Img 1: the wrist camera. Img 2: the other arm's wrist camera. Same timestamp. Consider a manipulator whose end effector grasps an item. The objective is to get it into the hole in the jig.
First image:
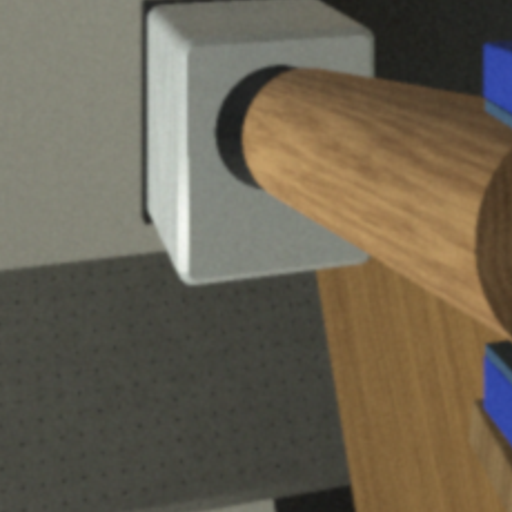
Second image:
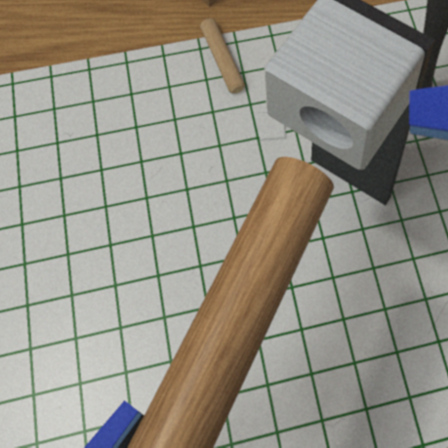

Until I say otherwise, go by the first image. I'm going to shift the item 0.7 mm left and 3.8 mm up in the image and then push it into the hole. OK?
No. That move goes the wrong way. Swing the item's rear end 9° down in the image, pivoting on its leading end. Shift the item 0.7 mm left and 3.8 mm down in the image. Then guide it straight in.
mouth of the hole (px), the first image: (276, 127)
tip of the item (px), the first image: (308, 135)
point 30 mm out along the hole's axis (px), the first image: (318, 170)
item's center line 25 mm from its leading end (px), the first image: (347, 150)
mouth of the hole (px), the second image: (325, 127)
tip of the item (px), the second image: (304, 175)
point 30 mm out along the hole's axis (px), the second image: (282, 187)
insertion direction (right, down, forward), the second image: [0.54, -0.72, 0.44]
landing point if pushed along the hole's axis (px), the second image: (334, 133)
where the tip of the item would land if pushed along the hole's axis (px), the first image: (279, 108)
